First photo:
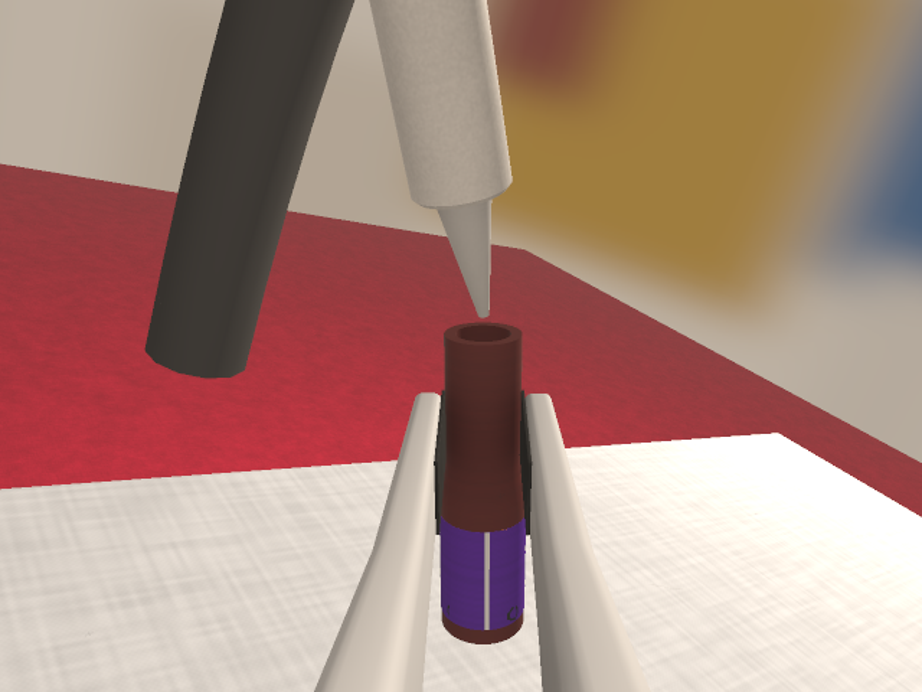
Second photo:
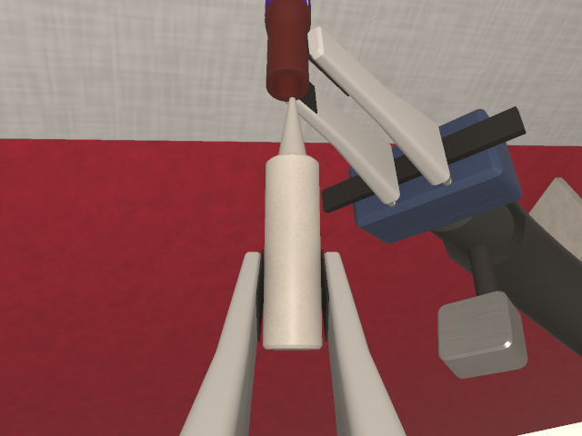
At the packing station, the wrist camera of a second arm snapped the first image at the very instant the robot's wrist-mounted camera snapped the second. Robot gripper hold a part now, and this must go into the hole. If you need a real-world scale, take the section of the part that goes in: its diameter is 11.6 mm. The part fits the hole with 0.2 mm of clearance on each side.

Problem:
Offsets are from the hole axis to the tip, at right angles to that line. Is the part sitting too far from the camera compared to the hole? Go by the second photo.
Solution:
Yes
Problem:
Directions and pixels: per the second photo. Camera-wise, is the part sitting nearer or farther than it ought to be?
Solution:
farther
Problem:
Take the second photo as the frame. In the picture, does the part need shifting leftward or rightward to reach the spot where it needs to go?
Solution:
It needs shifting leftward.
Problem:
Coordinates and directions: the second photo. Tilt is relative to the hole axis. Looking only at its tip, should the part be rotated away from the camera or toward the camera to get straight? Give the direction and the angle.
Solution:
Away from the camera, 15°
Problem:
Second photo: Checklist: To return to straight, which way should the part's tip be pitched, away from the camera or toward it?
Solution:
The tip should be pitched 15° away from the camera.
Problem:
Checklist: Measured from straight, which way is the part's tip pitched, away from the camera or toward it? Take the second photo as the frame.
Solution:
The tip is pitched 15° toward the camera.
